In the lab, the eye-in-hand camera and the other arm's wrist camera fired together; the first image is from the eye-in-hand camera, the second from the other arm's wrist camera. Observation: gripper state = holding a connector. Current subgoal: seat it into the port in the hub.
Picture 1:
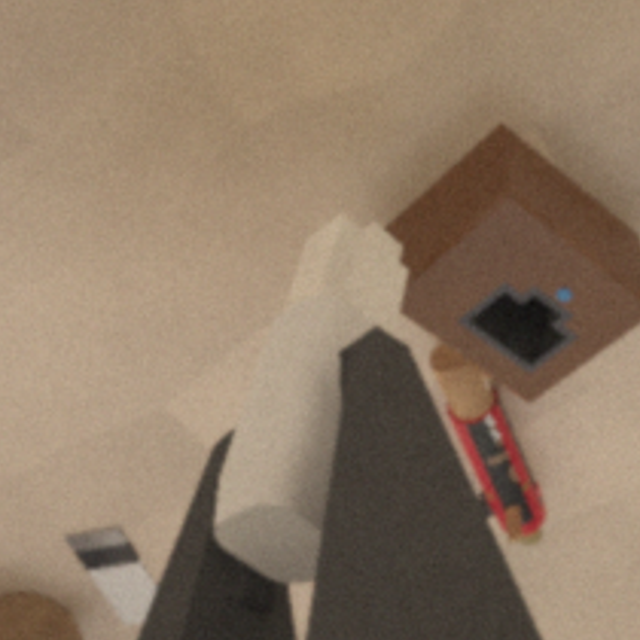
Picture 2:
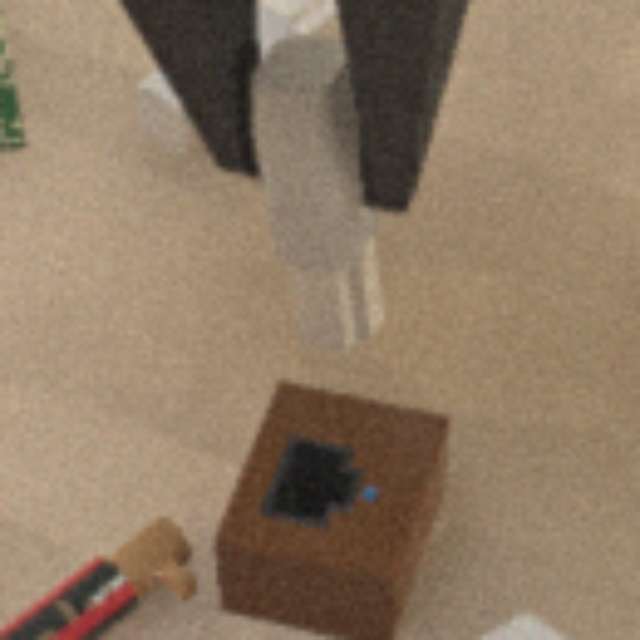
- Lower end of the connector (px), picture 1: [358, 253]
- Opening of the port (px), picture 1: [518, 329]
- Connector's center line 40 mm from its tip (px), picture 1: [285, 524]
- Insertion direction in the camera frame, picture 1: [0.02, -0.55, 0.83]
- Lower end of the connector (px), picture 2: [340, 324]
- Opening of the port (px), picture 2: [308, 481]
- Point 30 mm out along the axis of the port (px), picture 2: [305, 324]
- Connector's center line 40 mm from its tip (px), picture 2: [303, 80]
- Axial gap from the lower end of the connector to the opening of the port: 2.9 mm
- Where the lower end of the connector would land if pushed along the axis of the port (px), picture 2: [340, 338]
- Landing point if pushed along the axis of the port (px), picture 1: [359, 239]
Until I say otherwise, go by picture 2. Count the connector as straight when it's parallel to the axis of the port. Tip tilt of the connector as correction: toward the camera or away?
As correction, the tip should be tilted 5° away from the camera.
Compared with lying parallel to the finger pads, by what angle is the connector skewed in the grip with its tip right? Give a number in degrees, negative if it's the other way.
8
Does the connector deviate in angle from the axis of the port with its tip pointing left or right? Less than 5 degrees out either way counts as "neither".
Right
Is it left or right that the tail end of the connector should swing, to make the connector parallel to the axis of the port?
Right
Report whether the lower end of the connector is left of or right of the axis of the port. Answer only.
Right
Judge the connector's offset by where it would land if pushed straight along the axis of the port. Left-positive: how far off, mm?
-4.5 mm
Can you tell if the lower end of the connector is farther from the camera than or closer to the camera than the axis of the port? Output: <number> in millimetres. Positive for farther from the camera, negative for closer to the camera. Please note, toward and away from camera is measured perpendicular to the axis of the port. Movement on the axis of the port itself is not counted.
25.8
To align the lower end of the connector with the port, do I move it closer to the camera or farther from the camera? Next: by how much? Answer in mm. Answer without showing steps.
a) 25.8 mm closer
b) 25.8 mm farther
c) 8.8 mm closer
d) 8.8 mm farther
a
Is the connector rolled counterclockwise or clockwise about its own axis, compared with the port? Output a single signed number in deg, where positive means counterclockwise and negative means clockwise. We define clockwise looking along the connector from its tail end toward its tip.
-4
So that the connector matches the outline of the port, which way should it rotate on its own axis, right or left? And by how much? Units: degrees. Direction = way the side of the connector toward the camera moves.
Right, 4 degrees
